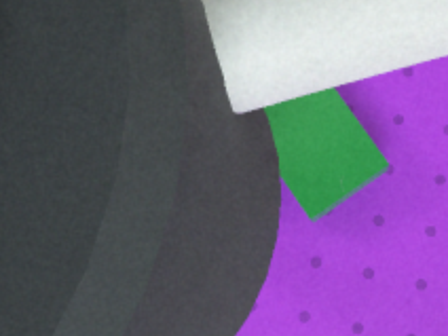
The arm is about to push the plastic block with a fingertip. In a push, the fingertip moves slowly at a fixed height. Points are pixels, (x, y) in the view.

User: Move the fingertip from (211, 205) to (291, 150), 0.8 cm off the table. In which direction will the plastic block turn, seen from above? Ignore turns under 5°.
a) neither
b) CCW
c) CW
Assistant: a

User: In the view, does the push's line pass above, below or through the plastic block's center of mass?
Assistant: Through it

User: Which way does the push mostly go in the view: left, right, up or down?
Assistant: right
